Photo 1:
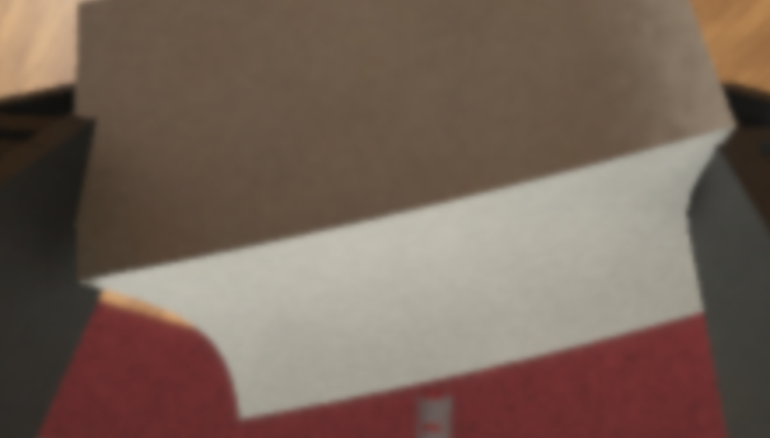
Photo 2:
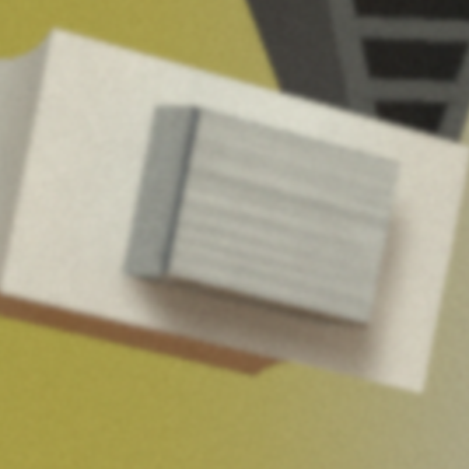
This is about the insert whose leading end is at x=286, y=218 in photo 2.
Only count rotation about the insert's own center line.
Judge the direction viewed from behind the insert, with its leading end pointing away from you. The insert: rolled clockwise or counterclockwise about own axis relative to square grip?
counterclockwise
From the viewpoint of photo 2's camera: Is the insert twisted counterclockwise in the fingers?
no
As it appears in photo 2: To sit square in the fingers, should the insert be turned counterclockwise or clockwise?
counterclockwise
